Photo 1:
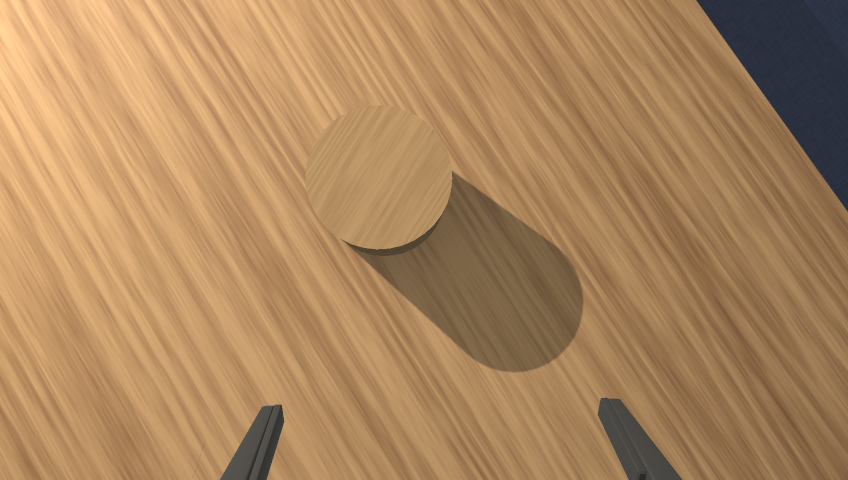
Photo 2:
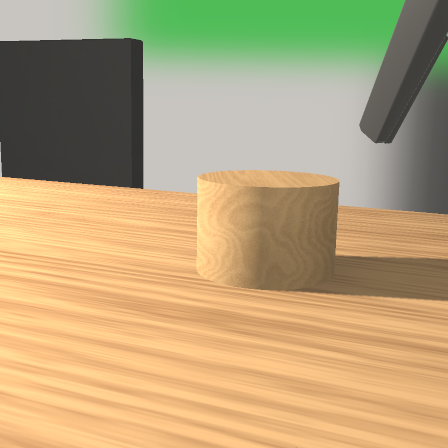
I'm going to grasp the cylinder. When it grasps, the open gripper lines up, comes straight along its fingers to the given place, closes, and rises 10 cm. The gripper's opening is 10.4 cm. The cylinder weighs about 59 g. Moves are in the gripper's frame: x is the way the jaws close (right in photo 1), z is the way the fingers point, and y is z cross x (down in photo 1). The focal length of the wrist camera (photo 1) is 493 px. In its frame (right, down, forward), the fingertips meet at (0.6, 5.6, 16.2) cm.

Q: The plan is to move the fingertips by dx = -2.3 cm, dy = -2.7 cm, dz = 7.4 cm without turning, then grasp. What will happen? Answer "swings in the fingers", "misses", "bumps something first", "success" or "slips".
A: slips

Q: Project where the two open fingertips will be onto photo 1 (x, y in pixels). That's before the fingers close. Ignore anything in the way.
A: (262, 243) and (497, 240)

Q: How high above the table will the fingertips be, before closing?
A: 1.0 cm

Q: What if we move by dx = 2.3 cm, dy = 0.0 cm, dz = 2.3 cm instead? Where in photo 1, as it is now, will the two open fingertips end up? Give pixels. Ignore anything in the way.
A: (359, 365) and (636, 360)
